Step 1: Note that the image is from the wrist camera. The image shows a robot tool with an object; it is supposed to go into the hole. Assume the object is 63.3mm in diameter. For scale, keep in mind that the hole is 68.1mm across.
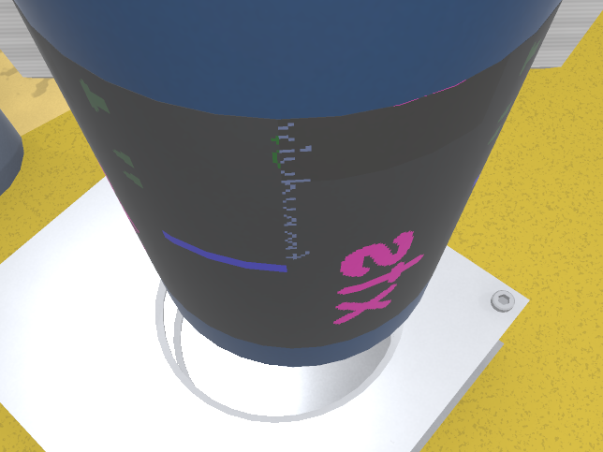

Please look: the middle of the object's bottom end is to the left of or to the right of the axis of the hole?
Right

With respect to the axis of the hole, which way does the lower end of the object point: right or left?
Left

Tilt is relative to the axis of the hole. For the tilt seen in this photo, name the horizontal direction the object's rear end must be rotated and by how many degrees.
Left, 2.7°

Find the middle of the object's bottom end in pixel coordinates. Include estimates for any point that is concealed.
(296, 241)

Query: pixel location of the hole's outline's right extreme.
(395, 280)

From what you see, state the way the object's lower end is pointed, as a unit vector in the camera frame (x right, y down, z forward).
[0.00, 0.38, 0.92]

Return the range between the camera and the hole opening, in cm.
15.1 cm

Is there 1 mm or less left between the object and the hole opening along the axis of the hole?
No

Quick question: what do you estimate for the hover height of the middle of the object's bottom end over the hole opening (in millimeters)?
29.9

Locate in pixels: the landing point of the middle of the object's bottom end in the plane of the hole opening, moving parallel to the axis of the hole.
(303, 297)
